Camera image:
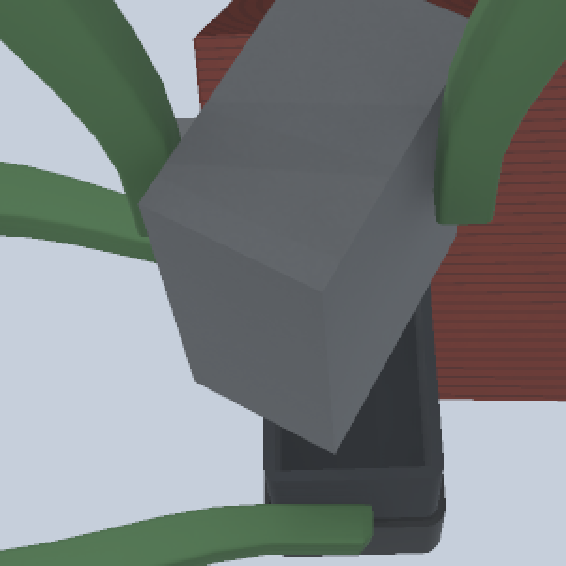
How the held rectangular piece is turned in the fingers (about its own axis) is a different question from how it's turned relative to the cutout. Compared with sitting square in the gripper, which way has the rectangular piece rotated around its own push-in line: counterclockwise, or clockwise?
It has rotated clockwise, by 30.2 degrees.

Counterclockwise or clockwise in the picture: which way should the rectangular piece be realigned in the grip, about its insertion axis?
counterclockwise

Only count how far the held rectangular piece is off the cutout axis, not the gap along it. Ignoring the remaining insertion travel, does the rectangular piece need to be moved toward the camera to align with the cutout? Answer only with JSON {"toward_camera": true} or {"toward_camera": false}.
{"toward_camera": false}

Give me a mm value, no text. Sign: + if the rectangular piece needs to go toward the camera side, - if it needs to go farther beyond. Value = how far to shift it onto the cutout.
-2.4

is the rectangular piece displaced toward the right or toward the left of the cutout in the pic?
toward the left

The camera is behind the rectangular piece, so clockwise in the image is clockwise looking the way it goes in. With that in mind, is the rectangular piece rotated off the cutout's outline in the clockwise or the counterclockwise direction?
It's rotated off in the clockwise direction.
